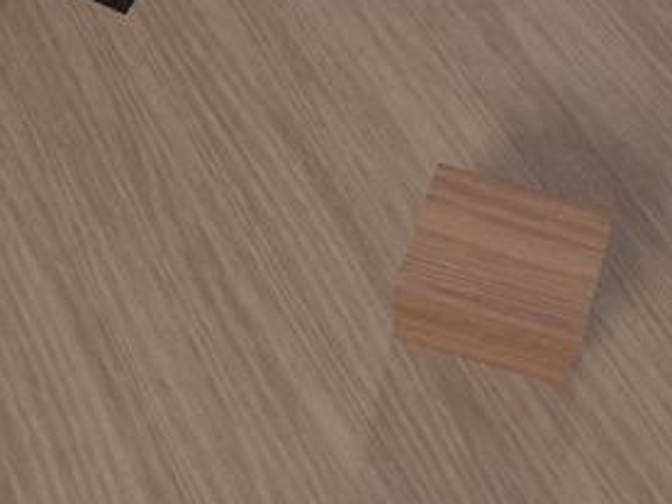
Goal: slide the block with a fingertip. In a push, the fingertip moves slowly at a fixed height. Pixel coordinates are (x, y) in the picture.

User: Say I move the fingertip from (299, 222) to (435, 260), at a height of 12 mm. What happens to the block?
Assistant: It slides along with almost no turn.

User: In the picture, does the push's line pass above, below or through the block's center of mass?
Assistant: Through it

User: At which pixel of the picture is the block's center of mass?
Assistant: (500, 275)

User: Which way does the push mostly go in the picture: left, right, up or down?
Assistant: right
